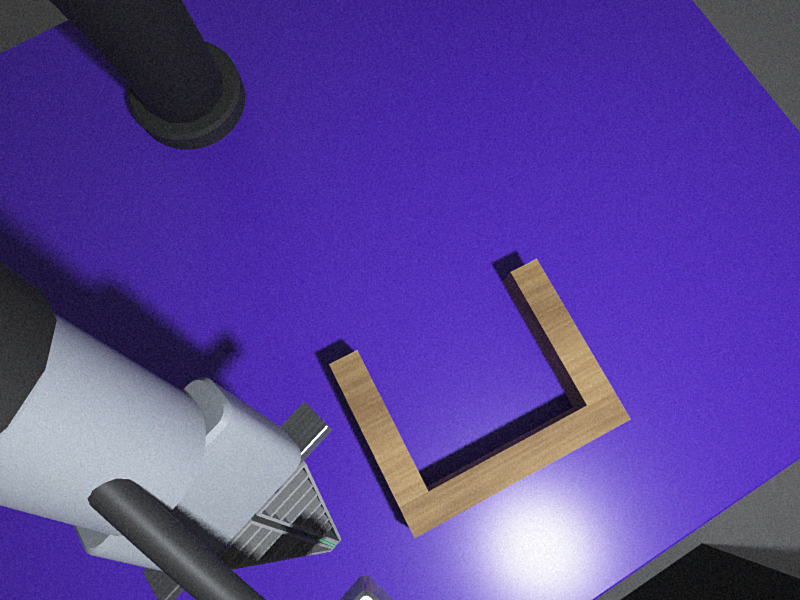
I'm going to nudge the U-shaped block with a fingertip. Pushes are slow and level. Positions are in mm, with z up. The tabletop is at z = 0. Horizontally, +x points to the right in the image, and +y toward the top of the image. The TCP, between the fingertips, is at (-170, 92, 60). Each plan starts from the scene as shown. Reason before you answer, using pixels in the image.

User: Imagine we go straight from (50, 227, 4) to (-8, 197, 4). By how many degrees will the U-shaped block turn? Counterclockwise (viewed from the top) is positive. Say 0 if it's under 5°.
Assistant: Center of mass: (487, 414)
Path: (635, 336) to (561, 376)
Looking along the push, its line passes 1 mm left of the center of mass.
That leaves almost no lever to turn it.
Answer: 0

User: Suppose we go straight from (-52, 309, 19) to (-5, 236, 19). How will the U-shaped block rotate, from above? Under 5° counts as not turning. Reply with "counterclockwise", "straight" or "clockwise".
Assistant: Center of mass: (487, 414)
Path: (500, 226) to (567, 320)
Looking along the push, its line passes 88 mm left of the center of mass.
Pushing on the left turns it clockwise.
Answer: clockwise

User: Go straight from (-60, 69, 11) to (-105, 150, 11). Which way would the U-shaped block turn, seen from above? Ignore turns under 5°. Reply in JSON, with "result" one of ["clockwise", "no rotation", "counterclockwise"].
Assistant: Center of mass: (487, 414)
Path: (499, 562) to (432, 441)
Looking along the push, its line passes 43 mm left of the center of mass.
Pushing on the left turns it clockwise.
Answer: {"result": "clockwise"}

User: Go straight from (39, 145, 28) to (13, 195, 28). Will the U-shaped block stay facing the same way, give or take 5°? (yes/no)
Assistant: Center of mass: (487, 414)
Path: (642, 448) to (600, 375)
Looking along the push, its line passes 82 mm right of the center of mass.
Pushing on the right turns it counterclockwise.
Answer: no

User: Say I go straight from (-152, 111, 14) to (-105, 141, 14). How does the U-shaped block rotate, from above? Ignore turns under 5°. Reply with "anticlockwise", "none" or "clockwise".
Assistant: Center of mass: (487, 414)
Path: (366, 498) to (432, 454)
Looking along the push, its line passes 2 mm right of the center of mass.
That leaves almost no lever to turn it.
Answer: none

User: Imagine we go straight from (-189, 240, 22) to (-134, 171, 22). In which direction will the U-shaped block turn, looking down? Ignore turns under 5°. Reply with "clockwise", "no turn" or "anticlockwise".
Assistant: Center of mass: (487, 414)
Path: (316, 315) to (392, 411)
Looking along the push, its line passes 51 mm right of the center of mass.
Pushing on the right turns it counterclockwise.
Answer: anticlockwise

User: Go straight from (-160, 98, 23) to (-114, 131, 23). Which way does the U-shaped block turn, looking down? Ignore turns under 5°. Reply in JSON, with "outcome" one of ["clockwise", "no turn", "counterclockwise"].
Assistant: Center of mass: (487, 414)
Path: (352, 520) to (420, 469)
Looking along the push, its line passes 3 mm right of the center of mass.
That leaves almost no lever to turn it.
Answer: {"outcome": "no turn"}
